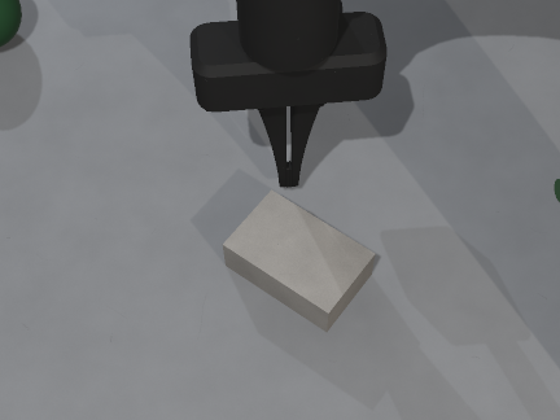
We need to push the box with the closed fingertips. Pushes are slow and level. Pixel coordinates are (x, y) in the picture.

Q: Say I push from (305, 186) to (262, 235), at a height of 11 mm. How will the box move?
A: It slides, and turns counterclockwise by about 25° (seen from above).
